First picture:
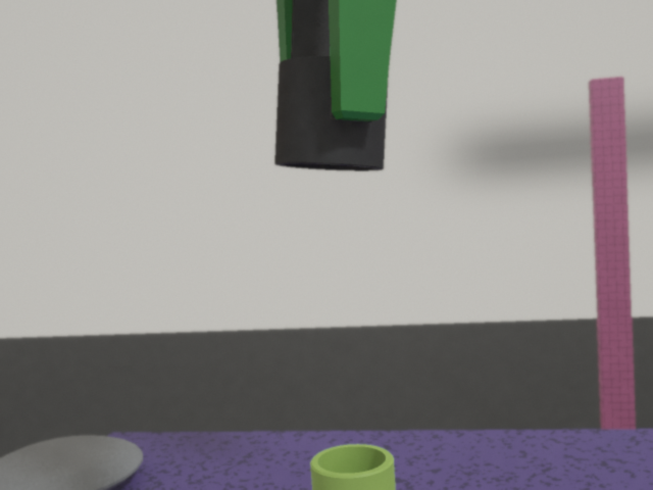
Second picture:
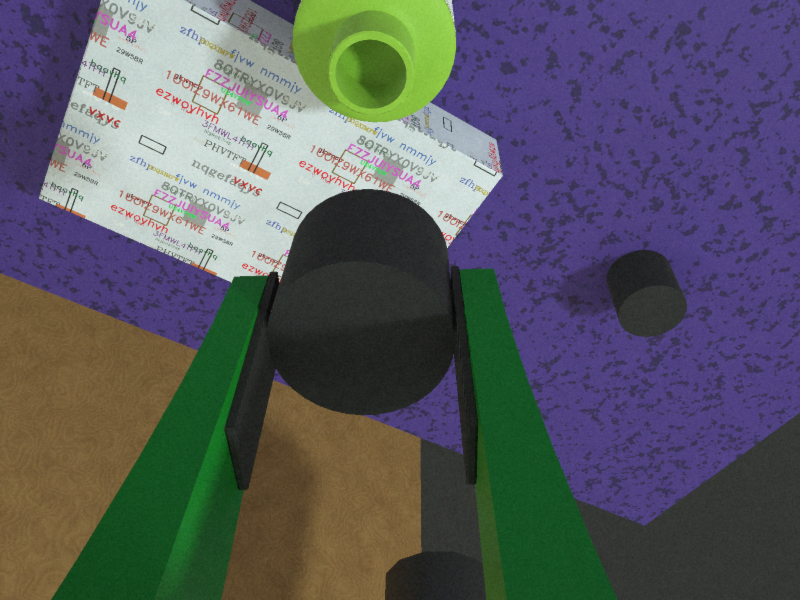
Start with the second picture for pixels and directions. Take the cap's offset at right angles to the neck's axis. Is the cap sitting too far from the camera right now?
Yes

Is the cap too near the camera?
No

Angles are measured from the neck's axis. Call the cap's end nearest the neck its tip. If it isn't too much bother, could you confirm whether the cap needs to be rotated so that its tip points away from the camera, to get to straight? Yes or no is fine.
No

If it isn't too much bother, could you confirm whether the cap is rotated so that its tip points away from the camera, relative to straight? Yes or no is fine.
Yes

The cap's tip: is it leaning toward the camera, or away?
away

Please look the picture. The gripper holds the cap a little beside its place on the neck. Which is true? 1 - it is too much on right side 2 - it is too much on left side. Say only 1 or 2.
1
